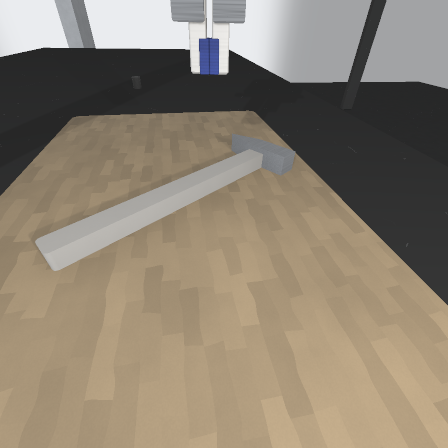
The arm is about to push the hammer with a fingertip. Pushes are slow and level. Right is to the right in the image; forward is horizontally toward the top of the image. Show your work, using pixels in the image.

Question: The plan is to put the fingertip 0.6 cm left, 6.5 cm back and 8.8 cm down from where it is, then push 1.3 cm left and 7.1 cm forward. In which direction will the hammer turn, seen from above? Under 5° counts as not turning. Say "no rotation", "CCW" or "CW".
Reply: Center of mass: (253, 158)
Path: (200, 204) to (193, 166)
Looking along the push, its line passes 7.0 cm left of the center of mass.
Pushing on the left turns it clockwise.
Answer: CW
